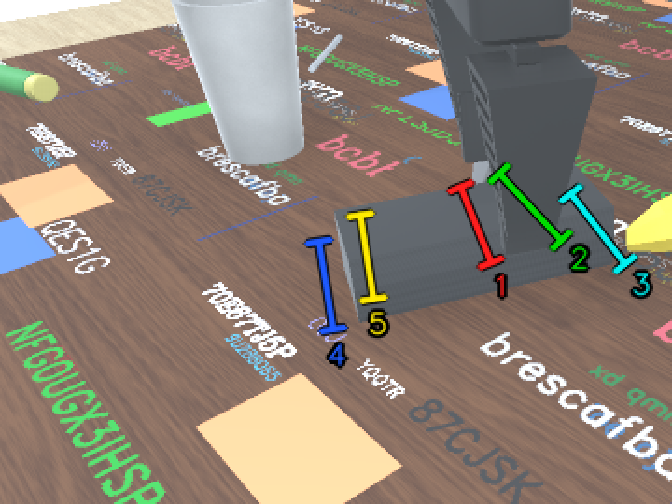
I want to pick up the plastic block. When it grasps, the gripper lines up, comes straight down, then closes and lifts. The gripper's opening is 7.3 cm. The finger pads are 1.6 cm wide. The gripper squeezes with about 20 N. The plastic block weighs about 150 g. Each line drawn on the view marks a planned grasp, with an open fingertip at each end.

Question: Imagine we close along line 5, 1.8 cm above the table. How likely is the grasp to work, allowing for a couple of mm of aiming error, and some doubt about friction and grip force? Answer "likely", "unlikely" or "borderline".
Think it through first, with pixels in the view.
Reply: Open fingertips: (360, 215) and (373, 298)
Way in: clear.
The fingers overlap it by 1.3 cm from their tips.
Width at the pads: 4.6 cm
Once gripped, the pads press on it head-on.
Weight: about 150 g
Center of mass: (476, 237), 4.9 cm horizontally from the middle of where it's gripped
The pads can hold that.
Answer: likely
